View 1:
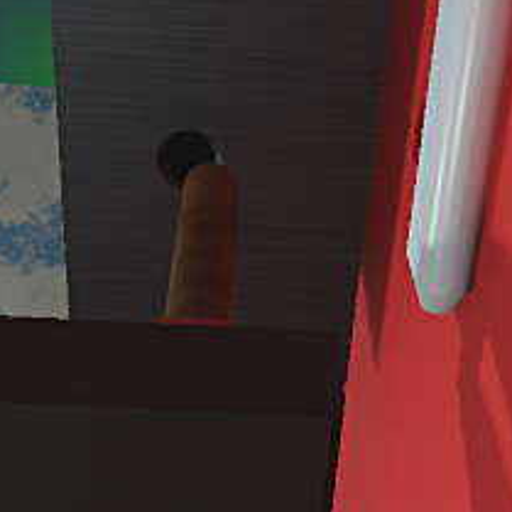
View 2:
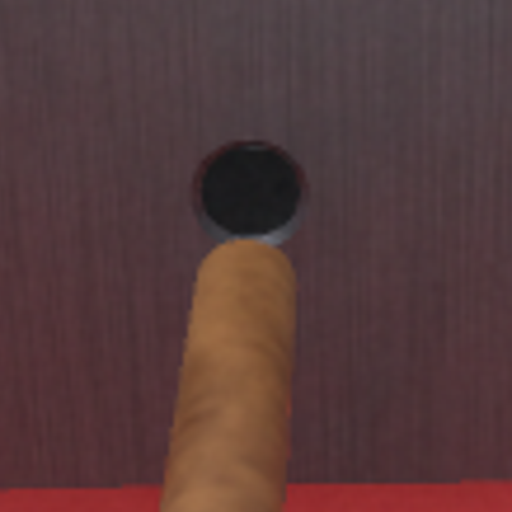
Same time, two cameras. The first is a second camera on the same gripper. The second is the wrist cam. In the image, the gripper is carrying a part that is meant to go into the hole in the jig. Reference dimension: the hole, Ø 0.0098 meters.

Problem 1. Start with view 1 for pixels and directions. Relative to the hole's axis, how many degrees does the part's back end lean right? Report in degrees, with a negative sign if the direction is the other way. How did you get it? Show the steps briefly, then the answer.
Tip at (211, 189)
30 mm back along its center line: (203, 274)
If it were straight, that would be at (203, 274)
The difference has a component of 0.0 px right
At about 6.74 px/mm, that's 0.0 / 6.74 = 0.0 mm
Its back end leans asin(0.0 / 30) = 0° that way
So: 0
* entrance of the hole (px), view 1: (189, 160)
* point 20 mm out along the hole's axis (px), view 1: (181, 209)
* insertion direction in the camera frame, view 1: [-0.01, -0.58, 0.81]
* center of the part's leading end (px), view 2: (246, 285)
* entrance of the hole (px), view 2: (249, 195)
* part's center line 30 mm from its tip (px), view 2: (230, 438)
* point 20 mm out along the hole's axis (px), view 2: (239, 279)
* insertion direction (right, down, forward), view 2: [-0.01, -0.58, 0.81]
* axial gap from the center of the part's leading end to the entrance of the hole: 11.4 mm
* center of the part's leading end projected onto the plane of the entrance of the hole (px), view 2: (251, 238)
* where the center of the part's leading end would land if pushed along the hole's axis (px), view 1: (214, 162)
